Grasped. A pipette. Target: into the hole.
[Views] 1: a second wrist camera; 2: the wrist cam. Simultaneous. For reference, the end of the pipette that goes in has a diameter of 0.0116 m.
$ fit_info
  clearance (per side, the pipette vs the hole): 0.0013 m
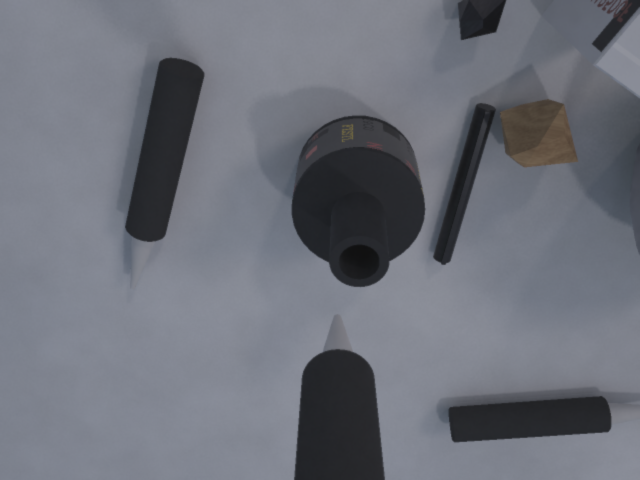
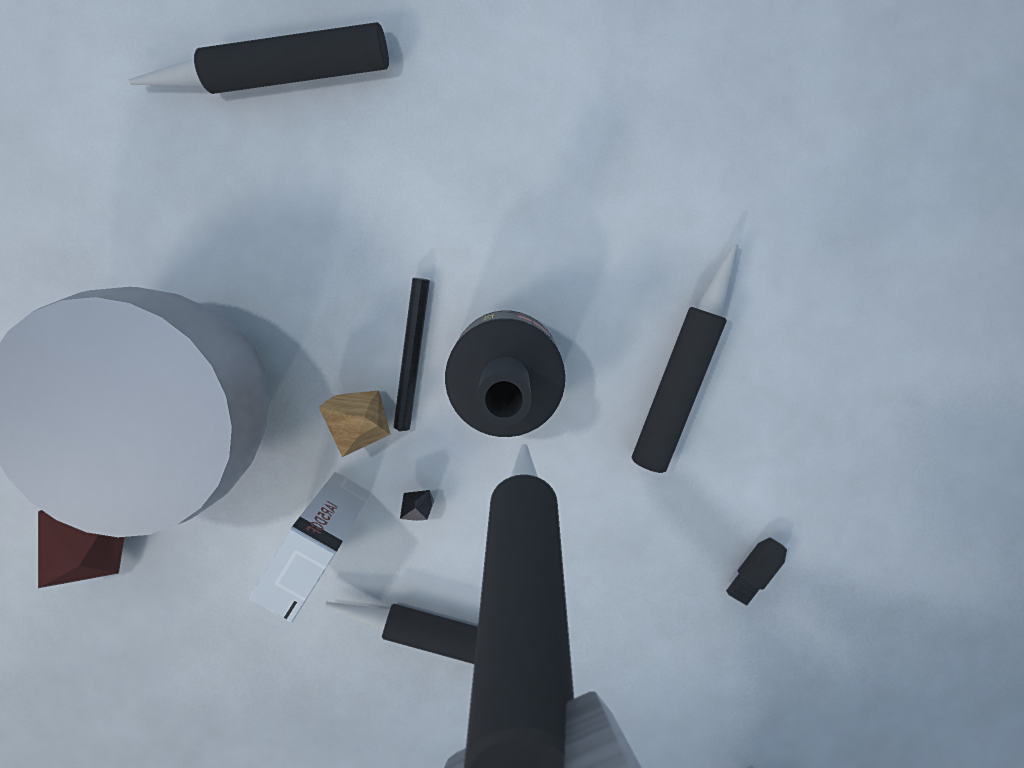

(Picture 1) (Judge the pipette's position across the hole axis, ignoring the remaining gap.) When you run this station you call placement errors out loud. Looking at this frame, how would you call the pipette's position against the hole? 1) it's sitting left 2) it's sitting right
1
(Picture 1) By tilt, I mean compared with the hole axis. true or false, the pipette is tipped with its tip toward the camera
false
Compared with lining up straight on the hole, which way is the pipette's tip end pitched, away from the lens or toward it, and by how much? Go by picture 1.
Away from the lens, 9°
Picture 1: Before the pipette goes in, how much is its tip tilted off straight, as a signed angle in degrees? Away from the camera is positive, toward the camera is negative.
+9°
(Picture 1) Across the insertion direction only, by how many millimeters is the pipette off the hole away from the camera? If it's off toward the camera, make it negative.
-6.0 mm
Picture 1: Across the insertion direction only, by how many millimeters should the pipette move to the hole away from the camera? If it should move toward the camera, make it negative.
+6.0 mm
